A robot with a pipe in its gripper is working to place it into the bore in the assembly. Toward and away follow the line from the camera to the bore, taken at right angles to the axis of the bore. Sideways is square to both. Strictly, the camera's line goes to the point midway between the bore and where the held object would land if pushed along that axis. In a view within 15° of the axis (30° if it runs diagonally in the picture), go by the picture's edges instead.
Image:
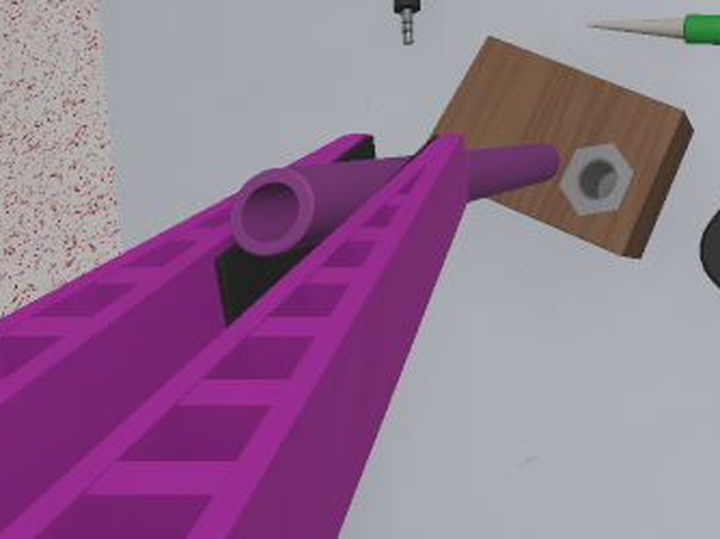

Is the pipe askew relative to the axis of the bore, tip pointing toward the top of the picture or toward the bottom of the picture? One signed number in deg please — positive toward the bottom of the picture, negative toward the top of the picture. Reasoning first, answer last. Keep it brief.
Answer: Tip at (541, 162)
50 mm back along its center line: (459, 177)
If it were straight, that would be at (464, 123)
The difference has a component of 50.2 px toward the bottom of the picture
At about 5.67 px/mm, that's 50.2 / 5.67 = 8.9 mm
Its back end leans asin(8.9 / 50) = 10° that way, so its tip points toward the top of the picture
Answer: -10
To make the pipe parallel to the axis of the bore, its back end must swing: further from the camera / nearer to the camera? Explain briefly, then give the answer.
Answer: Tip at (541, 162)
50 mm back along its center line: (459, 177)
If it were straight, that would be at (464, 123)
The difference has a component of 23.3 px nearer to the camera
At about 4.74 px/mm, that's 23.3 / 4.74 = 4.9 mm
Its back end leans asin(4.9 / 50) = 6° that way, so its tip points further from the camera
Answer: Further
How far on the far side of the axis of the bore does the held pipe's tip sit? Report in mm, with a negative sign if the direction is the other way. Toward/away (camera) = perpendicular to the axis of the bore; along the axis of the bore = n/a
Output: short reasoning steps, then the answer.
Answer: Tip at (541, 162), bore at (596, 178)
Gap along the axis ≈ 25.5 mm
Pushed straight in, it lands at (567, 175)
Its miss has a component of 27.0 px further from the camera
Scale that way ≈ 3.23 px/mm
Offset = 27.0 / 3.23 = 8.4 mm
Answer: 8.4
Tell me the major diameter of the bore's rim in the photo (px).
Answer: 38 px
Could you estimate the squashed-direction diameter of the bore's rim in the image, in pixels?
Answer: 34 px
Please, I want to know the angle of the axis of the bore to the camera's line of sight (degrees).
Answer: 15°
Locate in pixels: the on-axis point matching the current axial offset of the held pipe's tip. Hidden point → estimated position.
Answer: (574, 165)
